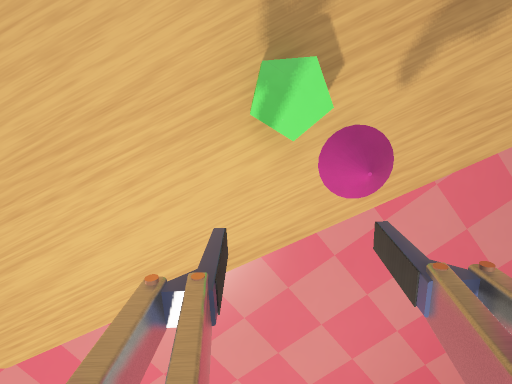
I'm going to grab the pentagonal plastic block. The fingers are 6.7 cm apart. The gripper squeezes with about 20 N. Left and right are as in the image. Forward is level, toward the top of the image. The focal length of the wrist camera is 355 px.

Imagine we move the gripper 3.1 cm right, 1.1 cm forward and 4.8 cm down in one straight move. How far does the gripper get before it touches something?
All the way

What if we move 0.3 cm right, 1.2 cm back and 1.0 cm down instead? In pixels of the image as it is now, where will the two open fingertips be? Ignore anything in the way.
[236, 254] and [372, 249]

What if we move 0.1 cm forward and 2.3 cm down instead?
[230, 221] and [359, 215]

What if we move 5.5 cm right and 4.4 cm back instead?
[340, 321] and [475, 316]

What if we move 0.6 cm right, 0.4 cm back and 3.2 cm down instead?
[242, 222] and [365, 217]

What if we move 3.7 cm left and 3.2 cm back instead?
[152, 301] and [290, 295]

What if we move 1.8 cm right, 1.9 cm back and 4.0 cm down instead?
[263, 240] and [378, 236]

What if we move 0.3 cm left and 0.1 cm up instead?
[220, 242] and [367, 236]

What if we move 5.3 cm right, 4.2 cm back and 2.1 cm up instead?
[348, 350] and [501, 344]
